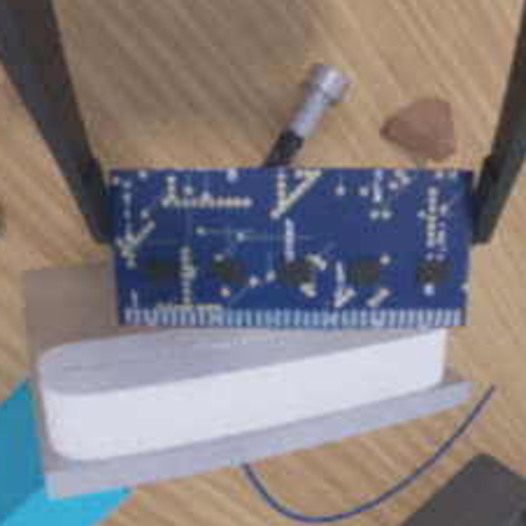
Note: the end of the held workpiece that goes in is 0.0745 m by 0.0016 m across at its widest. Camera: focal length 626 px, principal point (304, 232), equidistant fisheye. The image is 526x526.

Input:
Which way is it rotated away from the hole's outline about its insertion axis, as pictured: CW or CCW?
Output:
CW
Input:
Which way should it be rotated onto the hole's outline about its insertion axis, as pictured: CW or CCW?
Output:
CCW
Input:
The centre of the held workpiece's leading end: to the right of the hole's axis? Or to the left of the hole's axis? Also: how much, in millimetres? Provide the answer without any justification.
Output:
11 mm right
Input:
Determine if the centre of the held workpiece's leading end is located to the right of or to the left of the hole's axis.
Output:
right
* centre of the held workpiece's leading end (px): (290, 327)
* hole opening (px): (240, 342)
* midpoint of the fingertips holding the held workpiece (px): (291, 233)
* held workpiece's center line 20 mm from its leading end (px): (290, 235)
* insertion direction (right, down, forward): [-0.01, 0.98, 0.21]
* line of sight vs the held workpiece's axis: 69.6 degrees
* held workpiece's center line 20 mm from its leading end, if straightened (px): (290, 235)
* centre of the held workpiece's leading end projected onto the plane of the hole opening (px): (290, 342)
